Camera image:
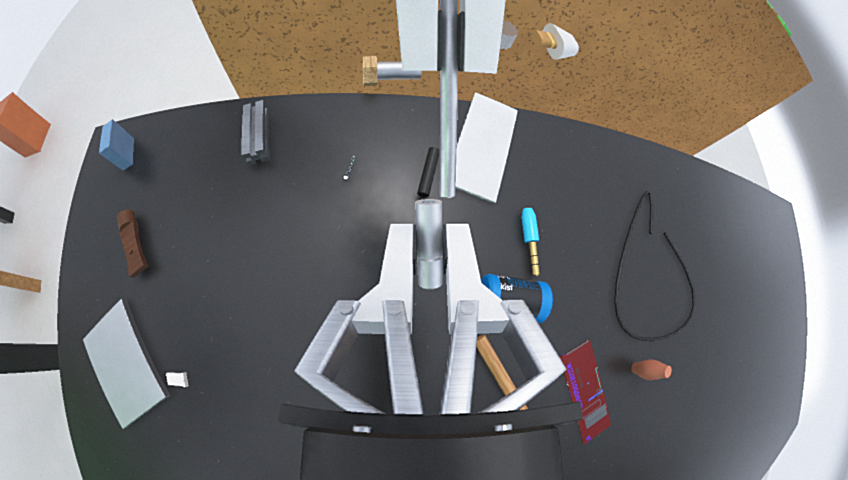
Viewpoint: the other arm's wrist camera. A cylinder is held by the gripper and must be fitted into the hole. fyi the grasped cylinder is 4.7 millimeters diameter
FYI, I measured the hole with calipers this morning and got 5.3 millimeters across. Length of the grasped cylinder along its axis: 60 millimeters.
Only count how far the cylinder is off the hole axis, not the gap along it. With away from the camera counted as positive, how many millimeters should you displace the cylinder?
28 mm
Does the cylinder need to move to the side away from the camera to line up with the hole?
Yes
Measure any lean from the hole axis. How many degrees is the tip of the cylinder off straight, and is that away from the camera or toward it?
6°, away from the camera
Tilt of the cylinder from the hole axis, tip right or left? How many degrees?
2° left
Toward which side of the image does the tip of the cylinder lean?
Left
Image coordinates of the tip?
[447, 196]
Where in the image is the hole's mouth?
[428, 201]
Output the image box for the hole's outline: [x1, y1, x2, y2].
[421, 200, 435, 203]
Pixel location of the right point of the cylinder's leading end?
[453, 196]
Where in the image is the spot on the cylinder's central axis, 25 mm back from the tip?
[448, 107]
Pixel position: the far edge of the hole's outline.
[428, 200]
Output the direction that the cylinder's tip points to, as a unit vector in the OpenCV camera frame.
[0.00, 0.90, 0.43]
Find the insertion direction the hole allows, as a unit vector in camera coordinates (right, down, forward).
[0.03, 0.94, 0.33]
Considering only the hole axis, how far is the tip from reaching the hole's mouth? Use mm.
8 mm
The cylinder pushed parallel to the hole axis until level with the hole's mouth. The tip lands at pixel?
[447, 221]
